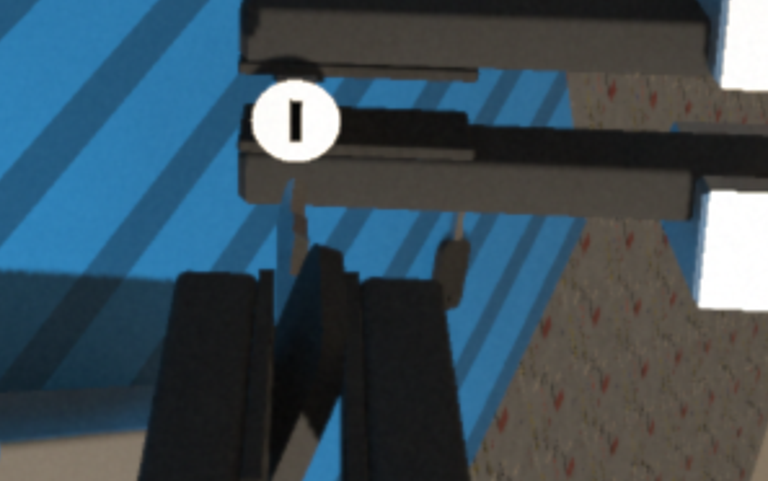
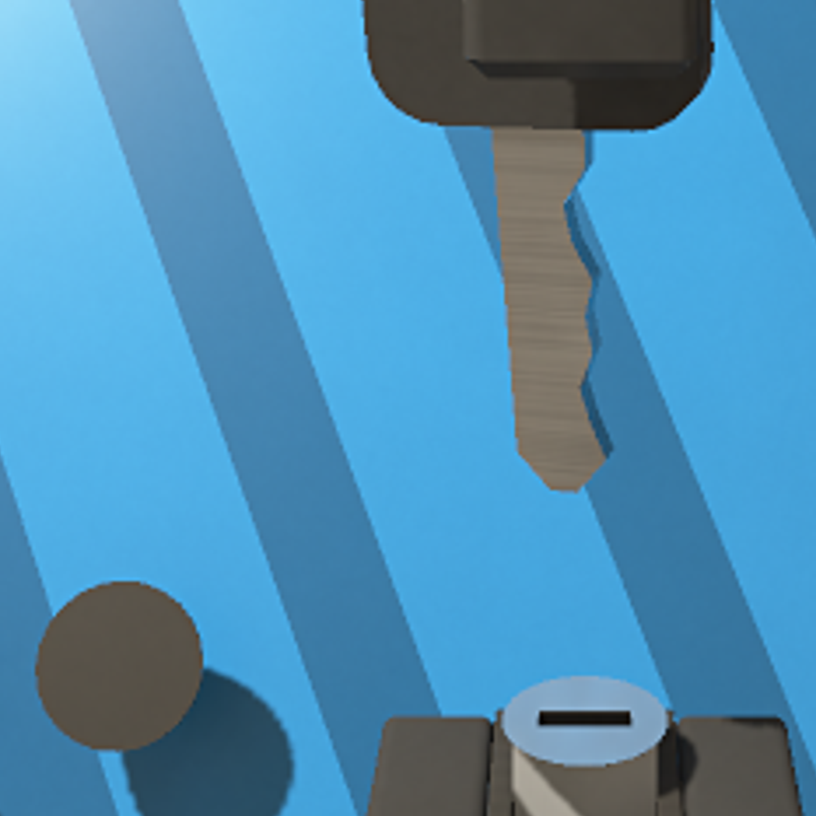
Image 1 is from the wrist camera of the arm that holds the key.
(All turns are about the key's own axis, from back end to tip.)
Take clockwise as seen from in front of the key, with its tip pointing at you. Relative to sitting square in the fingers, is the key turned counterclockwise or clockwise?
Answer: counterclockwise
